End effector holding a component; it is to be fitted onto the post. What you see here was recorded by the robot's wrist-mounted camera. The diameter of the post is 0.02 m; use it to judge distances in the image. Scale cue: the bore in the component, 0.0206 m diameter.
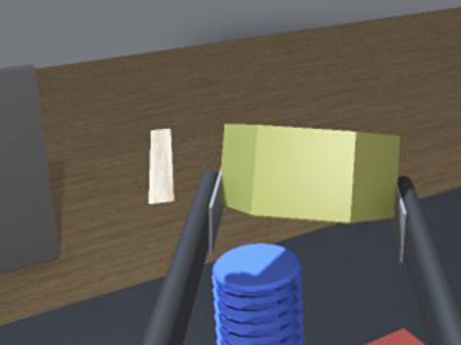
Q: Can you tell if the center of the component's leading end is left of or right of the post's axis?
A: right

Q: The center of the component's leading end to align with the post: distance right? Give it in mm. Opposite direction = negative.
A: -11.2

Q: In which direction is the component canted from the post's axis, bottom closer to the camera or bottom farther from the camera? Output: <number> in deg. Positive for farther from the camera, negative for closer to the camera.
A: -20

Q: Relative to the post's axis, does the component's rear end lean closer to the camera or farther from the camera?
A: farther

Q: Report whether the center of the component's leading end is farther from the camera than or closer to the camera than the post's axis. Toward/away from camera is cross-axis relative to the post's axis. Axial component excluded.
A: closer

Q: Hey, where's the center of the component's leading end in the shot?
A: (305, 211)

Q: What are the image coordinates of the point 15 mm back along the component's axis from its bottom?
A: (310, 139)

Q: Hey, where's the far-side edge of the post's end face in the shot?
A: (256, 244)

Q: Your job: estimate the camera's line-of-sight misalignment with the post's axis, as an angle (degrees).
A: 61°

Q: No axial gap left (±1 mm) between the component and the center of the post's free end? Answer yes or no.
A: no

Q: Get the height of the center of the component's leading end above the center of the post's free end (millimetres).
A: 15.5 mm

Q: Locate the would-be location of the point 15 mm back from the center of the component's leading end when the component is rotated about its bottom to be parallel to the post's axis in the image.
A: (303, 143)

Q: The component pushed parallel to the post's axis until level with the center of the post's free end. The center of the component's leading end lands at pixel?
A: (308, 278)
